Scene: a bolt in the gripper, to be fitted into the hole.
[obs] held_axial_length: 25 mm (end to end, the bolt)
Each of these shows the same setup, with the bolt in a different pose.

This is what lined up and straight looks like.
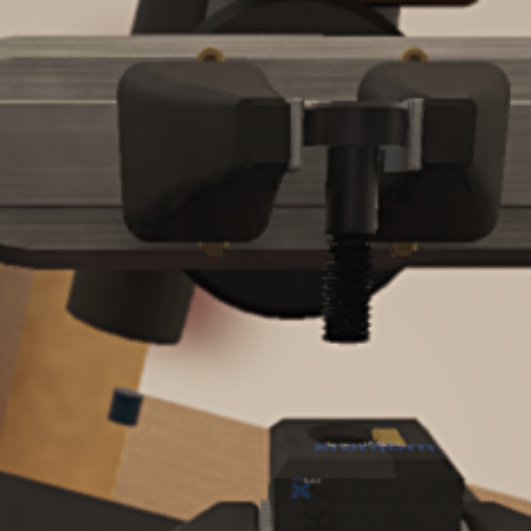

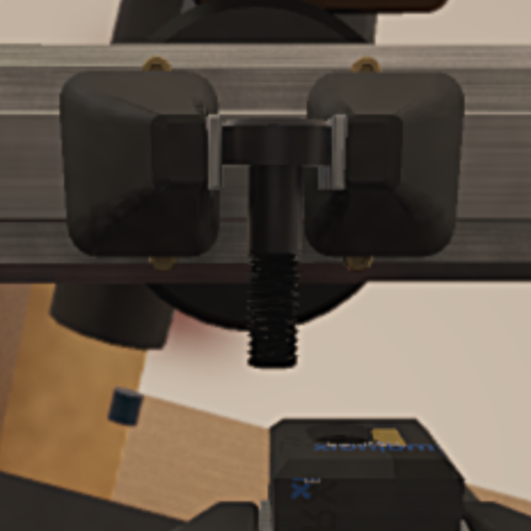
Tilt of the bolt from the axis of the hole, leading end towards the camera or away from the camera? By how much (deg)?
0°

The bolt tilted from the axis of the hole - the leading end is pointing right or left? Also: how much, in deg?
0°

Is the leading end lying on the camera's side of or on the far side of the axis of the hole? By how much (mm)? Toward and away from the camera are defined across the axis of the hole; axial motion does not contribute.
5 mm to the camera's side

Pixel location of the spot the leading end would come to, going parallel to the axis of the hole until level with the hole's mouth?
(271, 444)

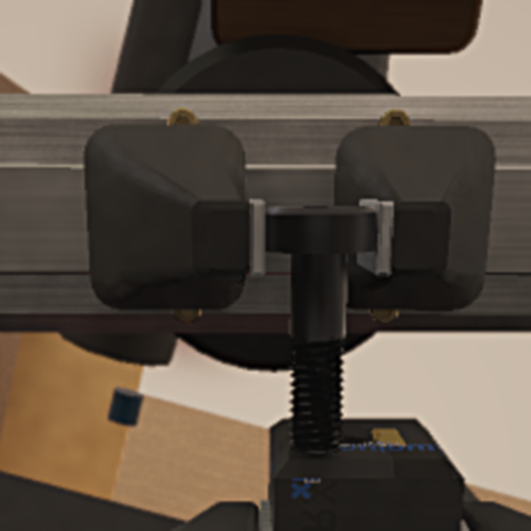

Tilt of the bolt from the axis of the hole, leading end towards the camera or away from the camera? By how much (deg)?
0°

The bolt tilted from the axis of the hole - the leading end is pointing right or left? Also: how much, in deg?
1° right

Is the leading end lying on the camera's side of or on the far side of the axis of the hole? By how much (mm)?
10 mm to the camera's side

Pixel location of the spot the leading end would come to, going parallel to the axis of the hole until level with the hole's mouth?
(315, 458)

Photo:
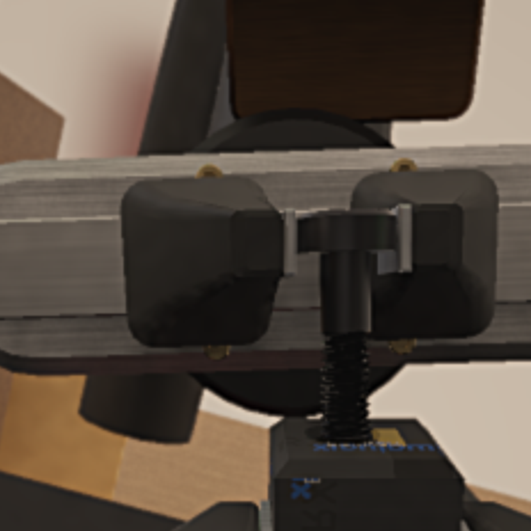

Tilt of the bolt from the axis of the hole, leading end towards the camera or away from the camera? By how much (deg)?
6° towards

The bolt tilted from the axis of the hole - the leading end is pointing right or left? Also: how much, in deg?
3° right

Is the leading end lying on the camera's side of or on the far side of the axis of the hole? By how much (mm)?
3 mm to the camera's side

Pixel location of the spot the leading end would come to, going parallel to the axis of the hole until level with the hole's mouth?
(345, 440)

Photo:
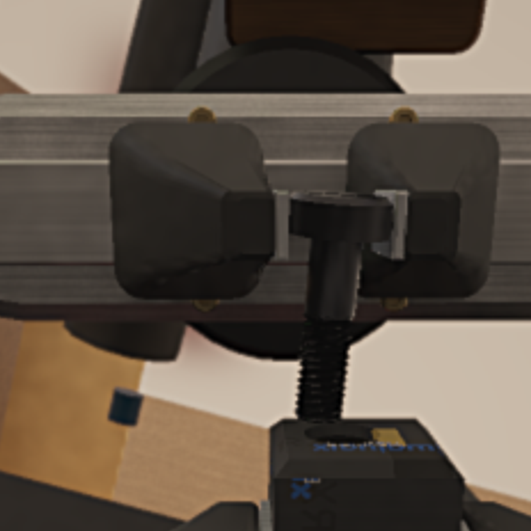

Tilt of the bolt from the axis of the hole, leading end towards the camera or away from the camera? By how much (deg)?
4° away

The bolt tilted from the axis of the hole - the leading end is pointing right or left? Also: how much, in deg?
4° left

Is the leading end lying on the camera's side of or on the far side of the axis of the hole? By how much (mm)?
1 mm to the camera's side

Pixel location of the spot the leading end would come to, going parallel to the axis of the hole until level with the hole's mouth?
(317, 435)

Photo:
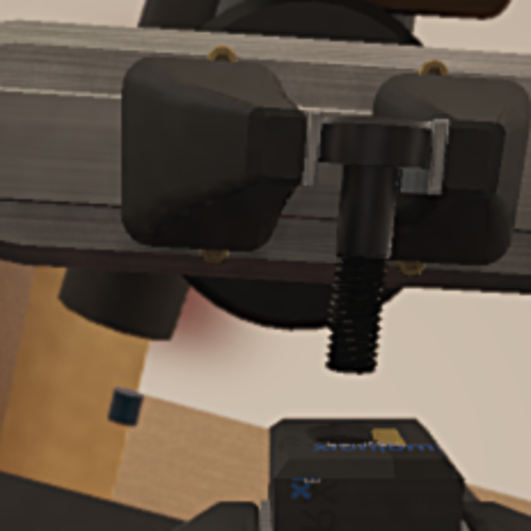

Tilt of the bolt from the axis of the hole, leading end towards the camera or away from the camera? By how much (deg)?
0°

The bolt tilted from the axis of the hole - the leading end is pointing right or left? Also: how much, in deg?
3° left

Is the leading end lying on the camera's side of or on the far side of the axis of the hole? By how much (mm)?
7 mm to the camera's side

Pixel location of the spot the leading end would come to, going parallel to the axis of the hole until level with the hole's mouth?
(347, 449)
